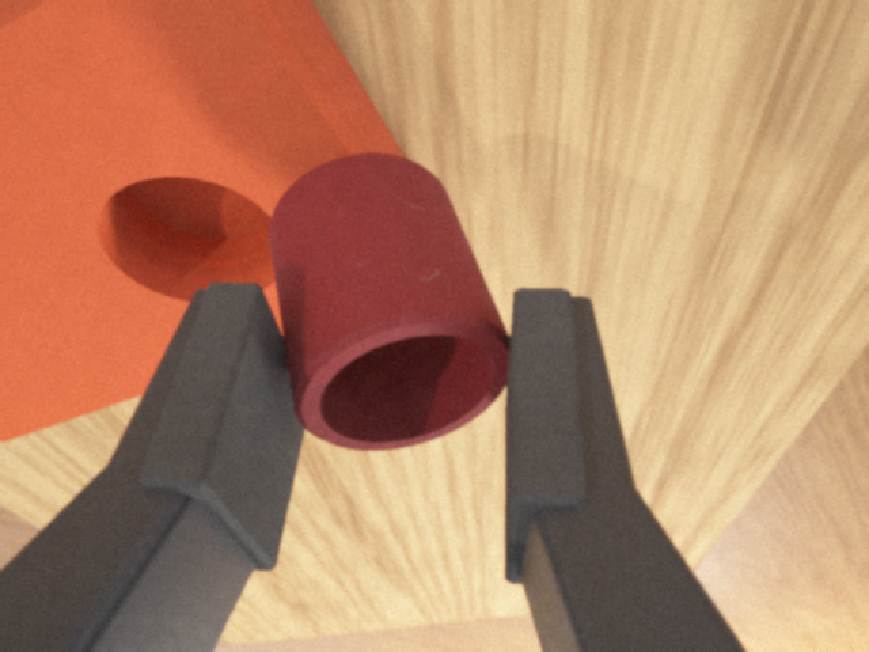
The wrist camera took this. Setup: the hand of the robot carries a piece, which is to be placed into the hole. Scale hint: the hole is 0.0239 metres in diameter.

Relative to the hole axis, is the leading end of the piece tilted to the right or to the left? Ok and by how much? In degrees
10° left
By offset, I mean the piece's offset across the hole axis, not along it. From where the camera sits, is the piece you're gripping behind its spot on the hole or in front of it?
In front
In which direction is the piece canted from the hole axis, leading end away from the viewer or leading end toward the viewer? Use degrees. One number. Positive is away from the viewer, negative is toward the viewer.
5
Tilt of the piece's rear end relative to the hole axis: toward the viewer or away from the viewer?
toward
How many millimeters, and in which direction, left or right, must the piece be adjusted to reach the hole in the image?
20.5 mm, left
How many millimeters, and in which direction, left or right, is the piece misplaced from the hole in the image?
20.5 mm, right
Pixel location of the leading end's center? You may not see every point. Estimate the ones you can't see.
(363, 231)
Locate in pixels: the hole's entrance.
(195, 246)
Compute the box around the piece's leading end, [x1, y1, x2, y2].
[269, 153, 451, 296]
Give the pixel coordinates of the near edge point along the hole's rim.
(193, 178)
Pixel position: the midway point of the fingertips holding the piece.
(398, 351)
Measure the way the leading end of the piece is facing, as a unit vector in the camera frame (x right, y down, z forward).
[-0.26, -0.75, 0.61]
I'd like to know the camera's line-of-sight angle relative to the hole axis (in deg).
47
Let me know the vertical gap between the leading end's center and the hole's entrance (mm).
5.8
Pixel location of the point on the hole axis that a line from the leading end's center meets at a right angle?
(188, 279)
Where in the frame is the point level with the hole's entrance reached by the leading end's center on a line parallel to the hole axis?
(363, 199)
